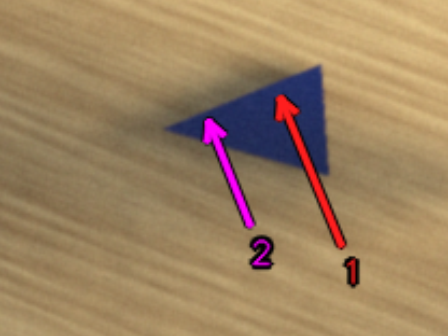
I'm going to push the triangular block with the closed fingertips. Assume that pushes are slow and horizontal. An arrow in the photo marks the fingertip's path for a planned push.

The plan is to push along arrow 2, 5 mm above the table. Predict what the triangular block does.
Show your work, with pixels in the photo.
The push goes from (250, 224) to (208, 121).
In the photo, it goes mostly up.
The center of mass is at (270, 124).
The push's line passes left of the center of mass.
Pushing up, left of the center of mass, turns it clockwise.
Answer: It slides, and turns clockwise by about 30° (seen from above).
